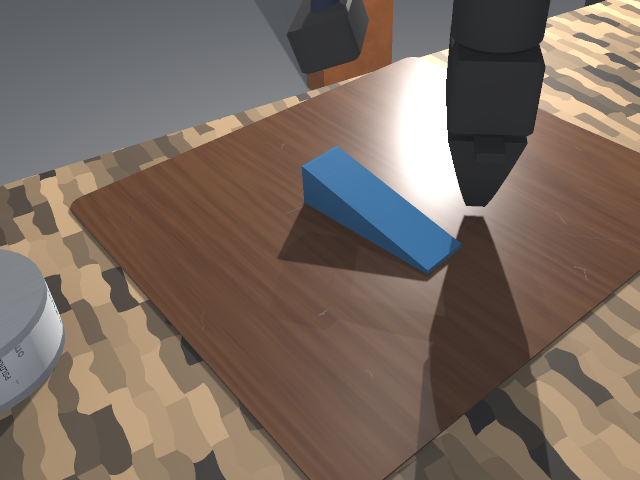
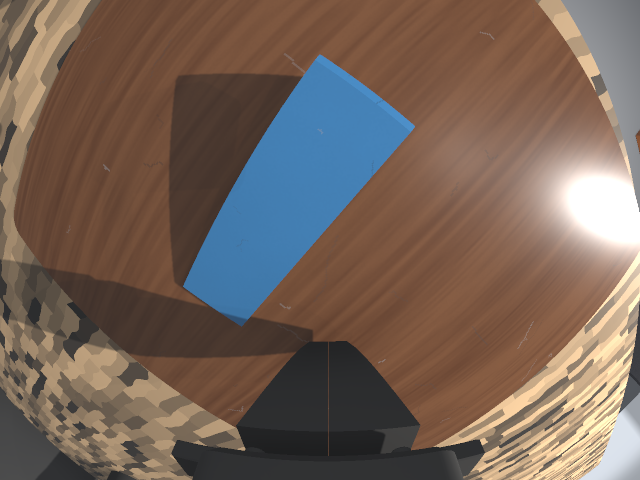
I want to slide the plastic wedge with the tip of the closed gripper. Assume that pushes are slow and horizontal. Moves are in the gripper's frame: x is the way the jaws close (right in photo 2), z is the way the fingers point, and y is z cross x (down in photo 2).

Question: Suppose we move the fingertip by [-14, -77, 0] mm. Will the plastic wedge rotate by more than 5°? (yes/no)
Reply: yes

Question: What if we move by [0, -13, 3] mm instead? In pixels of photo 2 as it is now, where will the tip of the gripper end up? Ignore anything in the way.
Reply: [328, 322]
